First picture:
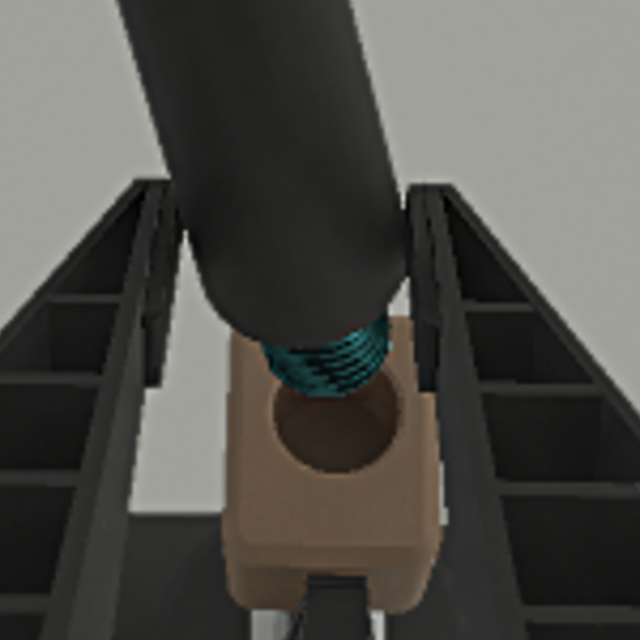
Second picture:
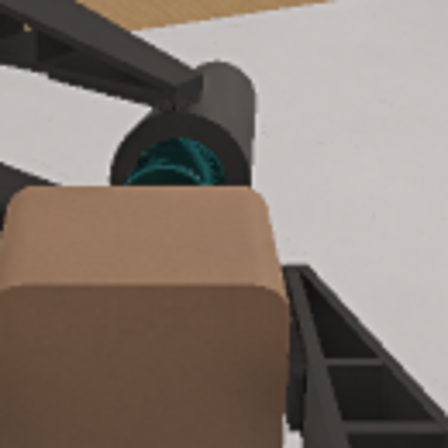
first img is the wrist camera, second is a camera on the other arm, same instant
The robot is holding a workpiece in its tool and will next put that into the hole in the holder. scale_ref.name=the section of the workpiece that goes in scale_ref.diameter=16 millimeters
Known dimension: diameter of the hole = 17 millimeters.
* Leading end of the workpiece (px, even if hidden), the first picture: (328, 341)
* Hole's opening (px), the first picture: (336, 409)
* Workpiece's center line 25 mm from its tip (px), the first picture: (298, 234)
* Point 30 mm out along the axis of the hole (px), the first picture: (344, 331)
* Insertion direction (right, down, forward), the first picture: [-0.01, 0.43, 0.90]
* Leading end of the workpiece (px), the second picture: (164, 214)
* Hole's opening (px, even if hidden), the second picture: (159, 271)
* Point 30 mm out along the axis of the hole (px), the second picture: (156, 187)
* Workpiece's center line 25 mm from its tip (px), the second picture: (182, 177)
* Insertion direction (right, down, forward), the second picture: [0.00, 0.45, -0.90]
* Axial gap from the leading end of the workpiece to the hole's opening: 23.3 mm
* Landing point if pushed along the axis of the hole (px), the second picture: (167, 283)
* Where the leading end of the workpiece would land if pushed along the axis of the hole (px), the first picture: (323, 400)
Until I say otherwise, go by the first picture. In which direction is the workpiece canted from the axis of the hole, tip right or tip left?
Right
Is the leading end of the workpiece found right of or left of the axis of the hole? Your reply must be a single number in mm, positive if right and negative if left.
-1.8
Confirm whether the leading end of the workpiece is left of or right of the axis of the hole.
Left
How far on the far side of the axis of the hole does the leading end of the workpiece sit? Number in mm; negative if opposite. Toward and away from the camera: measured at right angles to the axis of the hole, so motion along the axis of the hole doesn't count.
+1.1
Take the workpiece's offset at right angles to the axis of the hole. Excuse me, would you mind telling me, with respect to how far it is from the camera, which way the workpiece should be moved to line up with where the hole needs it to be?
Nearer the camera
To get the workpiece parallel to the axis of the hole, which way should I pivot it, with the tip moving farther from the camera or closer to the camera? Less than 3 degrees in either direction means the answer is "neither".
Farther
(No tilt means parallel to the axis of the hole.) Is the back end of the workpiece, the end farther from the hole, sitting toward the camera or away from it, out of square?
Away from it
